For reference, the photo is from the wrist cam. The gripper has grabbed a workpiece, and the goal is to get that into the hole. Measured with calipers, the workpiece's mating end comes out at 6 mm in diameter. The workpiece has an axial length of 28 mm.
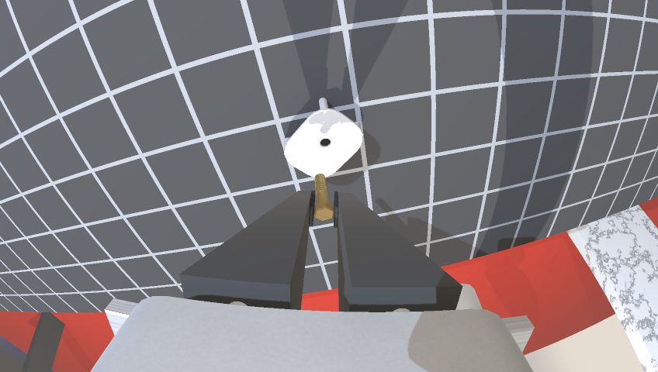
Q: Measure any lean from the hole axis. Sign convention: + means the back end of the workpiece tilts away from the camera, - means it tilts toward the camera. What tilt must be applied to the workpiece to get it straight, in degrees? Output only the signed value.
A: -3.5
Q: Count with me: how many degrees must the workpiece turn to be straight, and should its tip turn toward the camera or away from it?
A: 3.5 degrees, away from the camera.
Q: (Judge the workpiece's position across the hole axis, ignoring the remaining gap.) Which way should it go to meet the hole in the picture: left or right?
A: Right
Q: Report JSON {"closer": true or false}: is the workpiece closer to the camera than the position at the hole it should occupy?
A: {"closer": false}
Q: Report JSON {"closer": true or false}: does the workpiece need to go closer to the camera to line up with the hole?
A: {"closer": true}
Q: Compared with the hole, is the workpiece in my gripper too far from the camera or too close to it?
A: It's too far from the camera.
